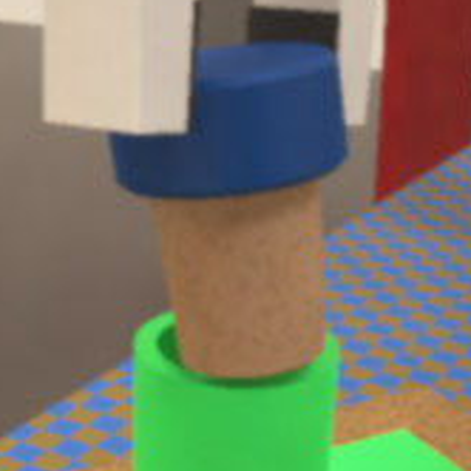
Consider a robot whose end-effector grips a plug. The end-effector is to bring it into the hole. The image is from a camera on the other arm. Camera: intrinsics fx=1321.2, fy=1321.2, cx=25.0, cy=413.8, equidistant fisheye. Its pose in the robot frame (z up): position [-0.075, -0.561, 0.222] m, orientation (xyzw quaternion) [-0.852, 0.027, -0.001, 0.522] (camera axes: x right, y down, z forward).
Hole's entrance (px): (236, 343)
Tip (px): (253, 349)
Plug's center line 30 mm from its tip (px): (225, 112)
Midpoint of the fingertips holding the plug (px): (219, 121)
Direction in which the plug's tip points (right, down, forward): [0.16, 0.91, 0.37]
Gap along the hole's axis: 2 mm
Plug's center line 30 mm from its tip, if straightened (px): (263, 114)
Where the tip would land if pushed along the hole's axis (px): (253, 361)
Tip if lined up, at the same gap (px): (237, 332)

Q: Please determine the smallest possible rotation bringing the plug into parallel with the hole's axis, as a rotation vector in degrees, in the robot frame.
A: [5, 8, 0]

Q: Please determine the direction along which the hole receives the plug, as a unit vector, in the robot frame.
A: [0.00, 0.00, -1.00]

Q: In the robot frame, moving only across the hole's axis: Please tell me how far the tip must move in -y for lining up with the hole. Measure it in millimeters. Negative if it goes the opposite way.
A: -5

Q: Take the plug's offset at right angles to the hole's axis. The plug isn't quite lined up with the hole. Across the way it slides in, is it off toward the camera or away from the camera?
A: toward

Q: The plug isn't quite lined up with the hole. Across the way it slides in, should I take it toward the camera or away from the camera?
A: away

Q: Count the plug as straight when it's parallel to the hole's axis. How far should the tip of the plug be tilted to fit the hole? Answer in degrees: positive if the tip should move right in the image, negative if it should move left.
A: -9°

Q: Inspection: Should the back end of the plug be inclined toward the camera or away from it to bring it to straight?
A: The back end should be inclined 4° toward the camera.

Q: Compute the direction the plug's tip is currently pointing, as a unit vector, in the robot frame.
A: [0.13, -0.09, -0.99]
